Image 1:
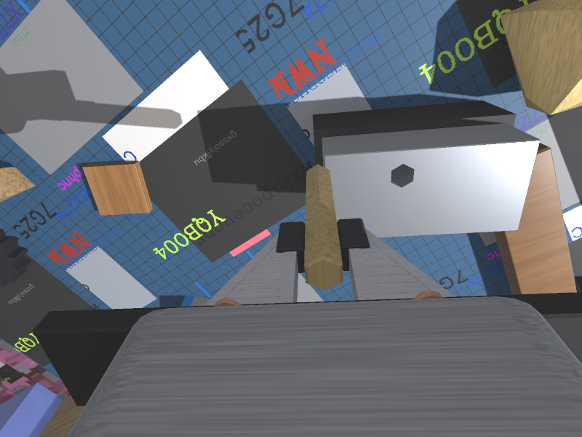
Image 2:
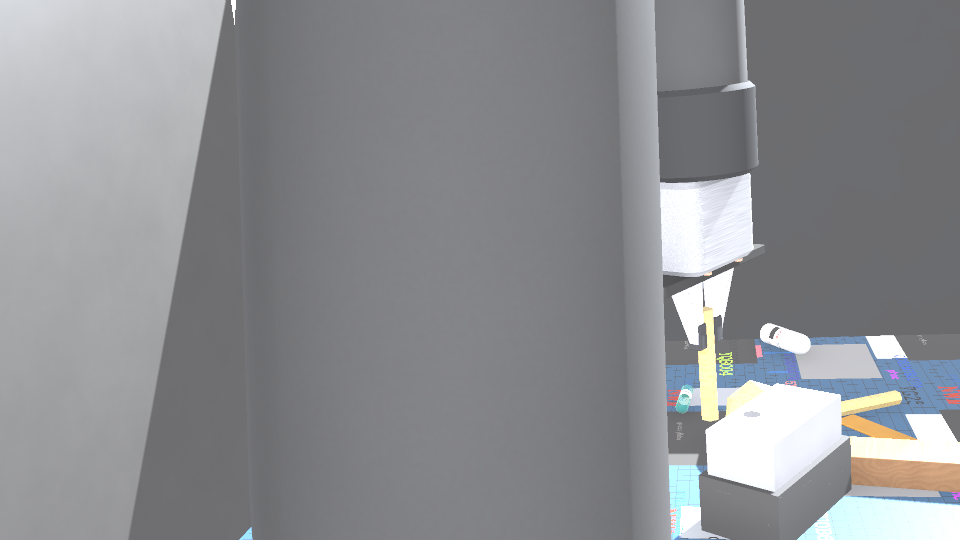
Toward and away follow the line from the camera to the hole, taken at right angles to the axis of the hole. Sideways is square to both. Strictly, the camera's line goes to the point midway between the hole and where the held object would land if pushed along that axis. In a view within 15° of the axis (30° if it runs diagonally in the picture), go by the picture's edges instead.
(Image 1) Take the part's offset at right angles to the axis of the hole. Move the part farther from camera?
Yes

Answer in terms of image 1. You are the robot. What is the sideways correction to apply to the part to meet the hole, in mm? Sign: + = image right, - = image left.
+34.1 mm
